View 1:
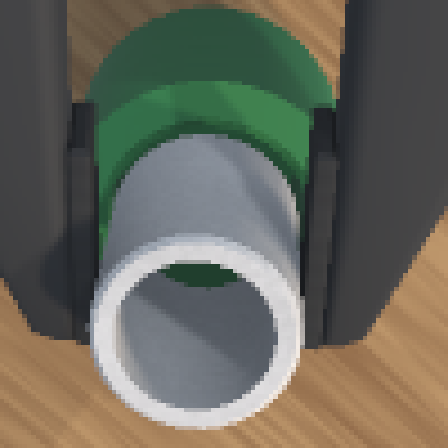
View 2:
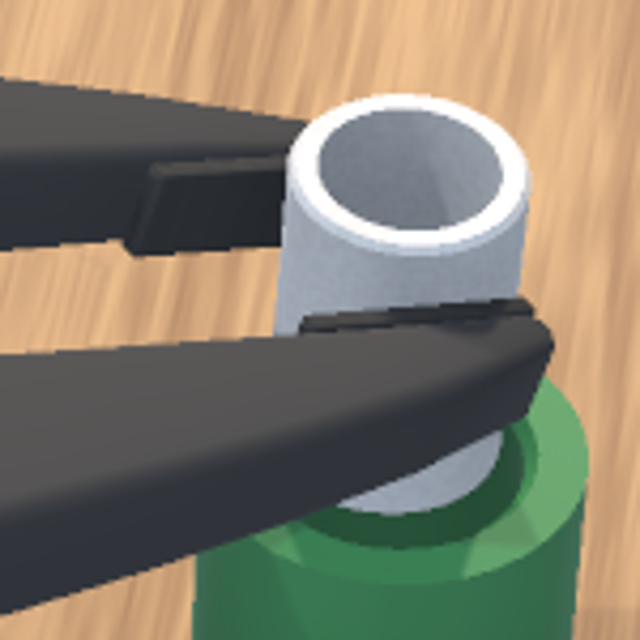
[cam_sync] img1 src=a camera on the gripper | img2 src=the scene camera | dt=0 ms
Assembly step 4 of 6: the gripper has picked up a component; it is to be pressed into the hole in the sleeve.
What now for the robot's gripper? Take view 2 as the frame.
Move the component 0.1 cm right and 0.1 cm to the far side. Then guide it straight in.
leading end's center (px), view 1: (205, 223)
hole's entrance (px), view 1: (208, 227)
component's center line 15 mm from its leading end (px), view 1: (199, 288)
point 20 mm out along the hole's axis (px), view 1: (207, 312)
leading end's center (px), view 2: (383, 432)
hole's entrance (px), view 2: (394, 451)
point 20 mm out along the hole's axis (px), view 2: (408, 236)
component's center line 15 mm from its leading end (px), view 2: (399, 273)
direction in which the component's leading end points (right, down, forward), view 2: [-0.04, 0.66, 0.75]
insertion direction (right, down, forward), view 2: [-0.02, 0.67, 0.74]
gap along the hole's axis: 0.3 cm
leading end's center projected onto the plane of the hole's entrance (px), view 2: (381, 460)
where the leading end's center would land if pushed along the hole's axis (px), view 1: (205, 213)
